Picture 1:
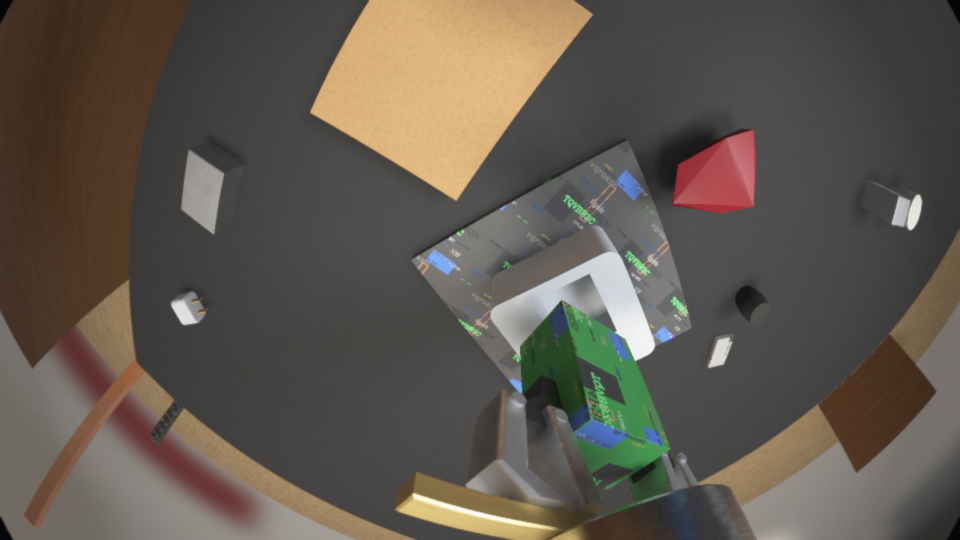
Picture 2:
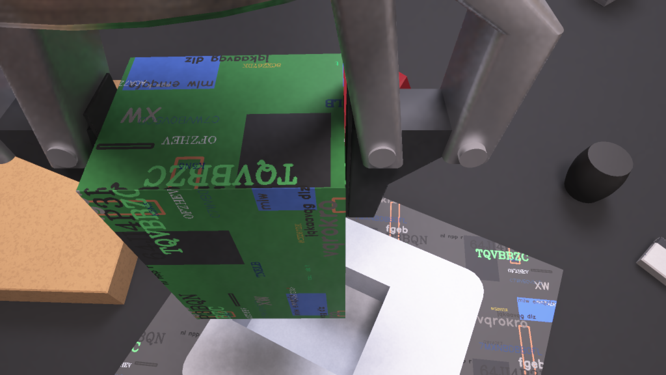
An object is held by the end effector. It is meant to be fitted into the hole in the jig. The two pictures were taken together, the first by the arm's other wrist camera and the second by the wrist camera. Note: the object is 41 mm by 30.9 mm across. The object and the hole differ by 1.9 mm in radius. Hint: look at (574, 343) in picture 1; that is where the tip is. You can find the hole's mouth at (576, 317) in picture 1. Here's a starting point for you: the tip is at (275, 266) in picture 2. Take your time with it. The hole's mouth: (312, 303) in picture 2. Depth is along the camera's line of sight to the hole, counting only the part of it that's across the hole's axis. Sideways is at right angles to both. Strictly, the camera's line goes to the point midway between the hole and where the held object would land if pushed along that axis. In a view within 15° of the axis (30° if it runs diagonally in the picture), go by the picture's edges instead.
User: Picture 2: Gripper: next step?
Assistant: Tilt the object's back end 3° toward the viewer, pivoting on its tip. Turn it 26° clockwise, as seen from its back end. Move the object 8.6 mm to the right and 4.9 mm toward the viewer. Then push it straight in.
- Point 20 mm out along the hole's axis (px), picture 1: (582, 341)
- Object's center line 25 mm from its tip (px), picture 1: (583, 380)
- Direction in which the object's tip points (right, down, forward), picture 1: [0.06, -0.45, 0.89]
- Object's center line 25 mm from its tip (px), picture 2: (261, 225)
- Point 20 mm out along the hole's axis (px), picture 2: (309, 284)
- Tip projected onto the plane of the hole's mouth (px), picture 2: (285, 296)
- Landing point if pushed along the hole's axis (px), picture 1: (565, 307)
